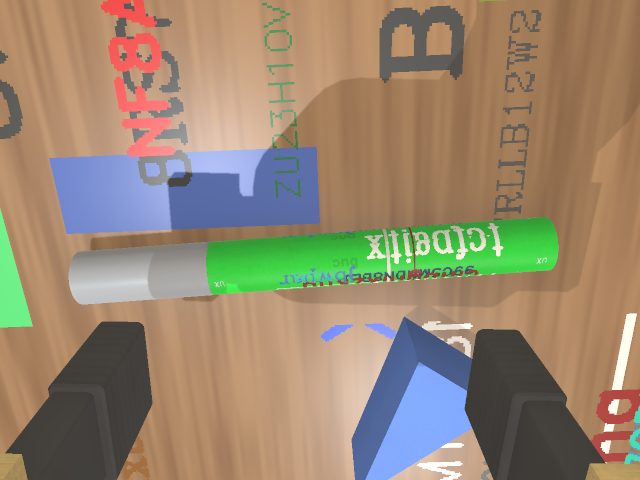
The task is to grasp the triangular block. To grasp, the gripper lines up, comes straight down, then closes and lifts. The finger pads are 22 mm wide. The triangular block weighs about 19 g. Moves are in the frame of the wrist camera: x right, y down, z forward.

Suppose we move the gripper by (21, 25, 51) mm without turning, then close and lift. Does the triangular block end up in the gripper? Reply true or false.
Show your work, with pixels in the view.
Open fingertips: (259, 399) and (486, 404)
Their height above the table: 3 mm
Way in: clear.
The fingers overlap it by 24 mm from their tips.
Width at the pads: 20 mm
Once gripped, the pads press on it about 15° from head-on.
Weight: about 19 g
Center of mass: (415, 398), 10 mm horizontally from the middle of where it's gripped
The pads can hold that.
Answer: true

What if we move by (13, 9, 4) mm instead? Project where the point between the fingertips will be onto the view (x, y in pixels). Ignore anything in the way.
(362, 401)

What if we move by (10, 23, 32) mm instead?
(344, 417)

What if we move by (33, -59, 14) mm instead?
(430, 143)

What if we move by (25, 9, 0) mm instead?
(408, 404)

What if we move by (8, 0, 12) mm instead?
(341, 357)
